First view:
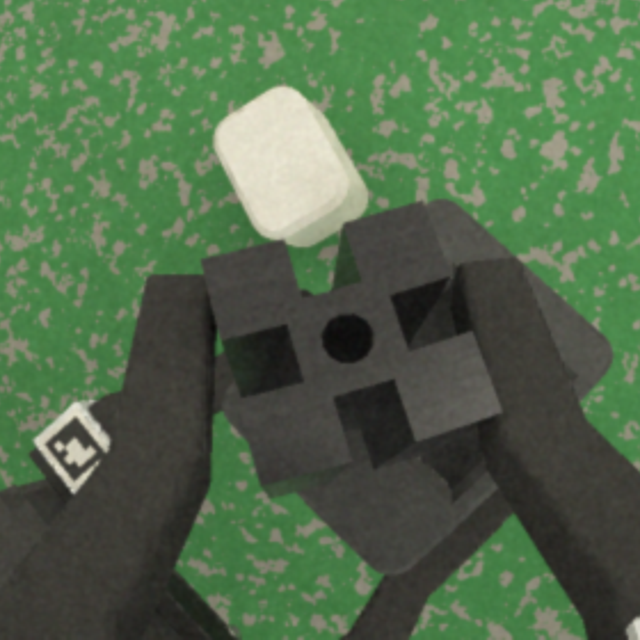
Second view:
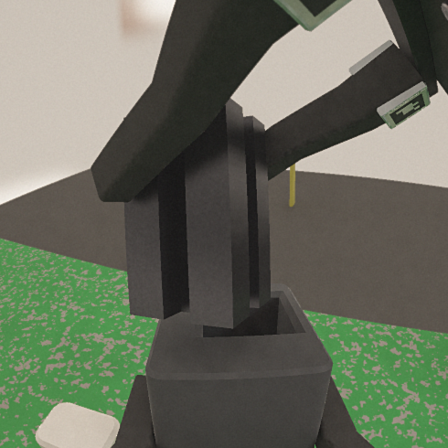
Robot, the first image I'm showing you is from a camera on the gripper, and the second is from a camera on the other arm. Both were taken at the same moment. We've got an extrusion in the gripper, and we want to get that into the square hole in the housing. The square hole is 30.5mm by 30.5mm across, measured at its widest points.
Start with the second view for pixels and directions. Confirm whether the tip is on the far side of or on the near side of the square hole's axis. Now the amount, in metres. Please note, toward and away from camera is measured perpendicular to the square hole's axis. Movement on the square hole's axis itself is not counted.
near side, 0.0195 m

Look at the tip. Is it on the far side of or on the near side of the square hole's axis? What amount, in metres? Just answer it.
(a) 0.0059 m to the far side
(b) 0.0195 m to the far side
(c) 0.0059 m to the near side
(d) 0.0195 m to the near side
d

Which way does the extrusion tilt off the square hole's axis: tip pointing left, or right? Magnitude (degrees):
right, 1°

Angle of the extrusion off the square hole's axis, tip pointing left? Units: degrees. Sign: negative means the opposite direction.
-1

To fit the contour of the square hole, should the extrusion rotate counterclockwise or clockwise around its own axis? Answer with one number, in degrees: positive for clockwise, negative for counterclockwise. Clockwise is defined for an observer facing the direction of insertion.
-27

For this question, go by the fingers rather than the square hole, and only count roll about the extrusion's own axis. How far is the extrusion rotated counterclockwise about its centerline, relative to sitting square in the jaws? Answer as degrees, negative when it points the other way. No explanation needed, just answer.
14

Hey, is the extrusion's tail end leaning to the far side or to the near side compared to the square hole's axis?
far side
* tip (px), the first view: (328, 400)
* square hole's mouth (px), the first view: (453, 382)
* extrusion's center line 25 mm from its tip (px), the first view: (335, 377)
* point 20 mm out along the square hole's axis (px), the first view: (460, 379)
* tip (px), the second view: (204, 307)
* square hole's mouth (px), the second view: (245, 311)
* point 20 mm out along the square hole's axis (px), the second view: (246, 256)
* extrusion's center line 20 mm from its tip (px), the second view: (202, 237)
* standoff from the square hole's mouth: 0.0108 m
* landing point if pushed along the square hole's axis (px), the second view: (205, 339)
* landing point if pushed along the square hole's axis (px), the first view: (333, 401)

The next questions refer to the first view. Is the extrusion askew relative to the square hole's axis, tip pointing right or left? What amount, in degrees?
left, 7°

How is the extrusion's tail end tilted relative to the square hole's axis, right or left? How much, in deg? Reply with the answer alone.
right, 7°
